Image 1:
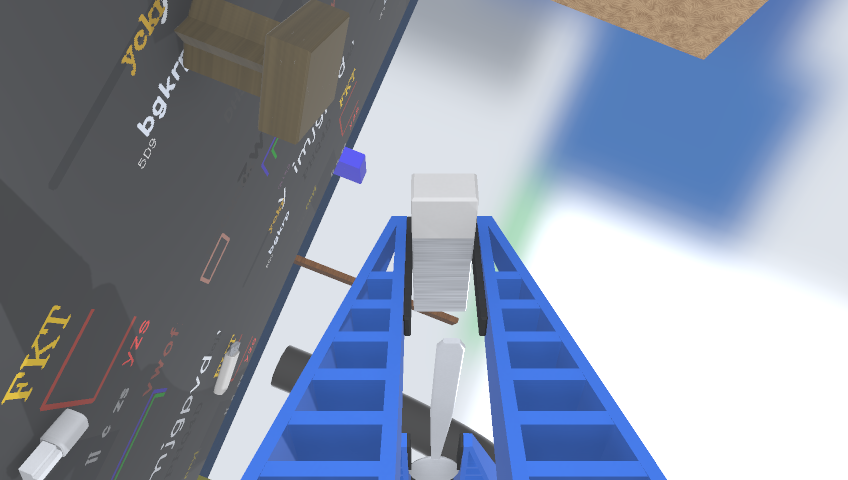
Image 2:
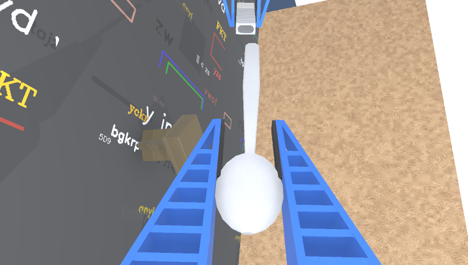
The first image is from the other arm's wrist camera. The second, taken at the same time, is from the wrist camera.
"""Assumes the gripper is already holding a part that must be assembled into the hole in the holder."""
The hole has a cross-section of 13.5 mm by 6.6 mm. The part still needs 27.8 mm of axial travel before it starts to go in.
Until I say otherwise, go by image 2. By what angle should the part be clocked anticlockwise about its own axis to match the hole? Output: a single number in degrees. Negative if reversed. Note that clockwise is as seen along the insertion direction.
0
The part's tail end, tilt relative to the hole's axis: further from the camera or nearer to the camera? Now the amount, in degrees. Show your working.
If it were straight, the part would be seen about 25° from end-on
It's seen about 24° from end-on
Its tail end leans 25 - 24 = 1° nearer to the camera, so its leading end points further from the camera
So: 1° nearer
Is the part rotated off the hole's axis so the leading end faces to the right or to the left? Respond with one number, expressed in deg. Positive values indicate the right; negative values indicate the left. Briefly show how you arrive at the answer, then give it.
Leading end at (252, 44)
50 mm back along its center line: (251, 77)
If it were straight, that would be at (253, 78)
The difference has a component of 2.4 px to the left
At about 1.57 px/mm, that's 2.4 / 1.57 = 1.5 mm
Its tail end leans asin(1.5 / 50) = 2° that way, so its leading end points to the right
So: 2
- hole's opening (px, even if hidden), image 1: (439, 299)
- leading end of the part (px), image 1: (451, 340)
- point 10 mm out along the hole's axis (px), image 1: (439, 315)
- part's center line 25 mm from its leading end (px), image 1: (447, 372)
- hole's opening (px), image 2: (245, 29)
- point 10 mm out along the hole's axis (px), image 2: (245, 34)
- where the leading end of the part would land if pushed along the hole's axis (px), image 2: (251, 29)
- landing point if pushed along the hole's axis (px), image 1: (455, 298)
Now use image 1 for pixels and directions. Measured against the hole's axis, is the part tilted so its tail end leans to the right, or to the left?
left
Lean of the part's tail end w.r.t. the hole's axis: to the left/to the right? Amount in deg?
2° left
